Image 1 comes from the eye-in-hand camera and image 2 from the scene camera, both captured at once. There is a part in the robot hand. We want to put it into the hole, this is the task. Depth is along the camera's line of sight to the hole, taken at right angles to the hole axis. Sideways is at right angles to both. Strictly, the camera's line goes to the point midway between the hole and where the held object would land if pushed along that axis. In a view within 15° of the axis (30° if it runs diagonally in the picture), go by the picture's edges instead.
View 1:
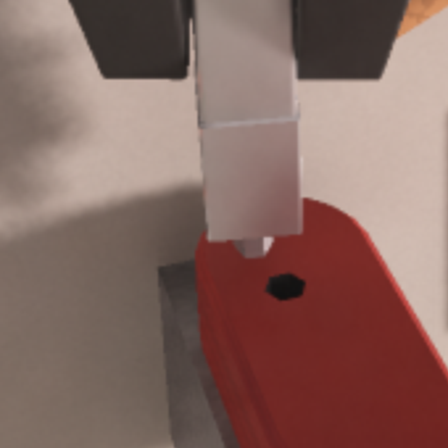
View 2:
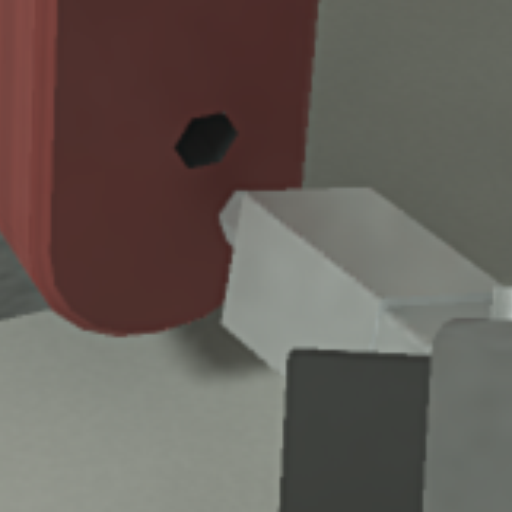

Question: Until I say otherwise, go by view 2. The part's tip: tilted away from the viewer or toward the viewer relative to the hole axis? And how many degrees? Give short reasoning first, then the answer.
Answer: Tip at [244, 215]
20 mm back along its center line: [395, 335]
If it were straight, that would be at [375, 391]
The difference has a component of 28.4 px toward the viewer
At about 10.56 px/mm, that's 28.4 / 10.56 = 2.7 mm
Its rear end leans asin(2.7 / 20) = 8° that way, so its tip points away from the viewer
Answer: Away, 8°
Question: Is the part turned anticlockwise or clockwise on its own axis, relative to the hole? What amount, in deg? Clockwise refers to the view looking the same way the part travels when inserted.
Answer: Clockwise, 12°
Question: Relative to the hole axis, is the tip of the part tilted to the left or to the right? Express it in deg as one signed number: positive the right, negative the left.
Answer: -9
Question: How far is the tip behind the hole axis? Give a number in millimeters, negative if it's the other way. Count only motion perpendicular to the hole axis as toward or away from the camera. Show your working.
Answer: View 2: tip at [244, 215], hole at [206, 140]
View 1: tip at [253, 245], hole at [285, 286]
Let g be the gap along the axis, d the offset away from view 2's camera, and s the offset to the right in view 2
s ≈ -0.9 mm
In view 2 it looks 5.6 mm out along the axis: 0.68 g + 0.73 d = 5.6
In view 1 it looks -3.5 mm across the axis (right is positive): -0.76 d - 0.65 s = -3.5
Solving: g = 2.5 mm, d = 5.4 mm
Answer: 5.4
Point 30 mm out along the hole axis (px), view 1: [280, 53]
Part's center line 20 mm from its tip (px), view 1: [247, 121]
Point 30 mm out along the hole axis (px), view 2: [407, 410]
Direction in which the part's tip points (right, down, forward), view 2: [-0.49, -0.45, 0.75]
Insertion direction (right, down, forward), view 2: [-0.43, -0.62, 0.65]
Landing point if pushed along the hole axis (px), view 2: [229, 194]
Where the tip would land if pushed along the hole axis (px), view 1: [253, 261]
